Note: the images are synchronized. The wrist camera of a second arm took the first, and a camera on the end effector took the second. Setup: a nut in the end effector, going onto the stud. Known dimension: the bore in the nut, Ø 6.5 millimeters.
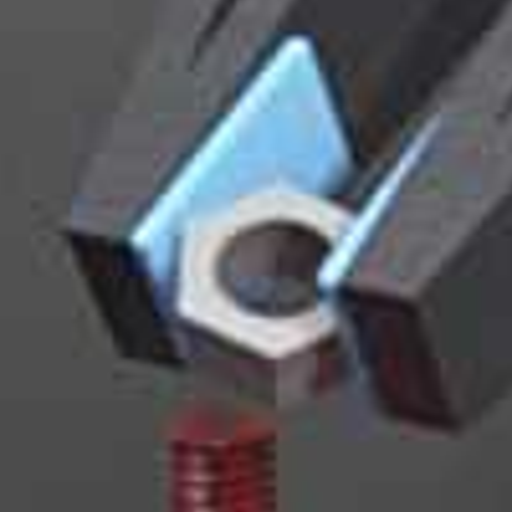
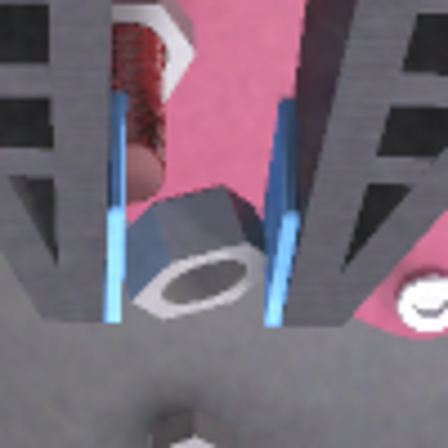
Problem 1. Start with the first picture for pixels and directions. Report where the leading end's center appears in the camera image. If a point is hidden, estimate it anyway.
(280, 328)

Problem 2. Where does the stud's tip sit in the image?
(220, 423)

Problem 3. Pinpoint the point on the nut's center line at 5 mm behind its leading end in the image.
(277, 269)

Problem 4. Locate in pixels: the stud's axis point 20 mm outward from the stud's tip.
(207, 58)

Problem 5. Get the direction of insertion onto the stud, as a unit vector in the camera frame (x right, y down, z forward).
[0.04, 0.94, 0.34]

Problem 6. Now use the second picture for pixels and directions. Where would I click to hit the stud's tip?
(127, 174)

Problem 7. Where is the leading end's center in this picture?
(182, 221)

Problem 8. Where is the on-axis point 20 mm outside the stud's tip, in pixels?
(125, 337)

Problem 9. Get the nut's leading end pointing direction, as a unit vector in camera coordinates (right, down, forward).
[-0.29, -0.84, 0.46]

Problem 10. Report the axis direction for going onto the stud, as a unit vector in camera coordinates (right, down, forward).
[0.00, -0.53, 0.85]

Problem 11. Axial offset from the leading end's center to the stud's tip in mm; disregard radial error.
6.1 mm

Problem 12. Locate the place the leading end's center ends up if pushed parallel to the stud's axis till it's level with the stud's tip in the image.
(181, 175)

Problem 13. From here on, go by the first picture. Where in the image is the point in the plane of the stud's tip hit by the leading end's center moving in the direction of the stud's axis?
(283, 438)

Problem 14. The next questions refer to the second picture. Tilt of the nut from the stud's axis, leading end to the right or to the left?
Left

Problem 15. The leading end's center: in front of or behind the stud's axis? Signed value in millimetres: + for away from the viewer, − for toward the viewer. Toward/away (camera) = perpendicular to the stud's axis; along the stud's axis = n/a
0.1

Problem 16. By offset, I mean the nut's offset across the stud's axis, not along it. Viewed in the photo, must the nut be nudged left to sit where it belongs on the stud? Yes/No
Yes

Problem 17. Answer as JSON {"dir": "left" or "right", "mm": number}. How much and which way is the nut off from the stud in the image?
{"dir": "right", "mm": 4.1}

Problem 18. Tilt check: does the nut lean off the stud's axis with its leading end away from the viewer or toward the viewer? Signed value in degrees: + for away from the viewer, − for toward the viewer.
-30

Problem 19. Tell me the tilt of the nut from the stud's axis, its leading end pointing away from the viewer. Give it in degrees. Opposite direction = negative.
-30

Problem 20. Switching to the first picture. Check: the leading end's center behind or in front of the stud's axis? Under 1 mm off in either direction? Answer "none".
In front

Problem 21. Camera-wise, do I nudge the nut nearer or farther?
farther
